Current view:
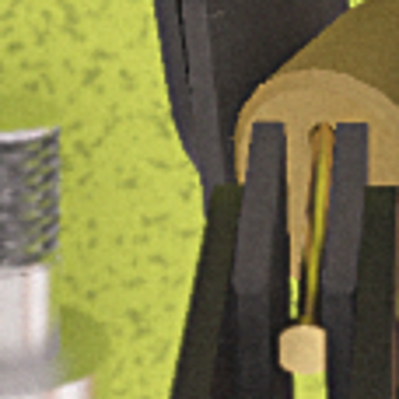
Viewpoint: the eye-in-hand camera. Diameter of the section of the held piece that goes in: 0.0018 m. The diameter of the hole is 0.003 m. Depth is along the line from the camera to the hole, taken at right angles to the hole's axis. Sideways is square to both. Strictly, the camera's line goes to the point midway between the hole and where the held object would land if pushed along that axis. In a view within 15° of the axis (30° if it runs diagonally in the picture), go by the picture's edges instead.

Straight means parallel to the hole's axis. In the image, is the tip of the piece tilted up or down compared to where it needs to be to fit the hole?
up
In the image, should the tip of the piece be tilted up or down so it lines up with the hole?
down
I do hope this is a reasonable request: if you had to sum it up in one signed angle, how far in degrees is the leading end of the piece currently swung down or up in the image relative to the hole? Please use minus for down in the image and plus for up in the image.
+22°
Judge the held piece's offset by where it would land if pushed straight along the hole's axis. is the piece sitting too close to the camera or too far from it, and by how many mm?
too close to the camera, 1.8 mm
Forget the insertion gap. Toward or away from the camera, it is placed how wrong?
Too much toward the camera
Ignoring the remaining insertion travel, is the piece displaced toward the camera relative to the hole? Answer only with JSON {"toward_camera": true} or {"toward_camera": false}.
{"toward_camera": true}
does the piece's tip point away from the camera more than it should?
yes
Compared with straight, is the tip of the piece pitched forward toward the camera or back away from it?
The tip is pitched back away from the camera.
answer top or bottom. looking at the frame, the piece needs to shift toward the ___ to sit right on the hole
bottom
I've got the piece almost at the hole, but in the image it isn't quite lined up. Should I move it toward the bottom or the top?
bottom
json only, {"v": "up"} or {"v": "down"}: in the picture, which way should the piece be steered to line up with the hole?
{"v": "down"}
